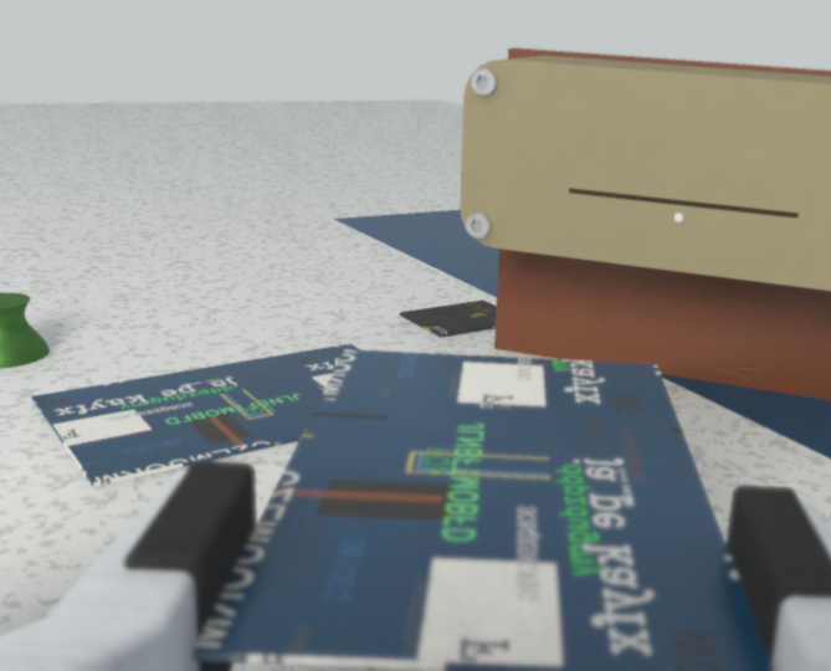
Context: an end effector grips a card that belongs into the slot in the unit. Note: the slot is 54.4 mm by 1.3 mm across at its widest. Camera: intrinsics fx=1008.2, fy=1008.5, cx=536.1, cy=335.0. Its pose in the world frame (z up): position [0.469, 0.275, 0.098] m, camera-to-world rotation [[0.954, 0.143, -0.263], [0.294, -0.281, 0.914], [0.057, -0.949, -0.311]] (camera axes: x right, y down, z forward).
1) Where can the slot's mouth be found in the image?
(680, 202)

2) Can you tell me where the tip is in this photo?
(501, 358)

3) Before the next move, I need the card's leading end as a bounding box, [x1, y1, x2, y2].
[353, 349, 648, 368]

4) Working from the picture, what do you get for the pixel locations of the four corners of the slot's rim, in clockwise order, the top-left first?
(573, 188), (793, 212), (793, 217), (573, 193)

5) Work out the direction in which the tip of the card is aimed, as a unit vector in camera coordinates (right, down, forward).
[-0.02, -0.31, 0.95]

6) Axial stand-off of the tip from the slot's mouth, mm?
Hard to tell from nearly end-on: probably 58 to 83 mm. A look from the side would settle it.

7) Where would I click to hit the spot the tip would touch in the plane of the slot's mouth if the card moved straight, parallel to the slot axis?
(606, 261)

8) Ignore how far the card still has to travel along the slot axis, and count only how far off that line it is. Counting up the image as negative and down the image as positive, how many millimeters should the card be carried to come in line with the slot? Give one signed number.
-15.4 mm

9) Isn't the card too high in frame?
No

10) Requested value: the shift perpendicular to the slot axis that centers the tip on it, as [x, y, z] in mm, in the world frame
[16.6, 0.0, 16.4]

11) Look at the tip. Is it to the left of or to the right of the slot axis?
Left

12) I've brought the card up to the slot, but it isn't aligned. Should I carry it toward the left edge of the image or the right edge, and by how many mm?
The right edge, 17.6 mm

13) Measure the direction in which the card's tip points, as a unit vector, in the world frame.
[-0.31, 0.95, 0.00]

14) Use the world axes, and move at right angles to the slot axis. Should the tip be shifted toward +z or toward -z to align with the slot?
+z

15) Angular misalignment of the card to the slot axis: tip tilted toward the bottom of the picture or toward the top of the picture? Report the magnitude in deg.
1° up

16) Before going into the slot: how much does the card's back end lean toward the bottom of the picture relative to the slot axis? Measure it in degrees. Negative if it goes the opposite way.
1

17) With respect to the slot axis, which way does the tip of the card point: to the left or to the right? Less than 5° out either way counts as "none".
Left

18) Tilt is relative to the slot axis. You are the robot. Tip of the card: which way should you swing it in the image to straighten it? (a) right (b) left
a
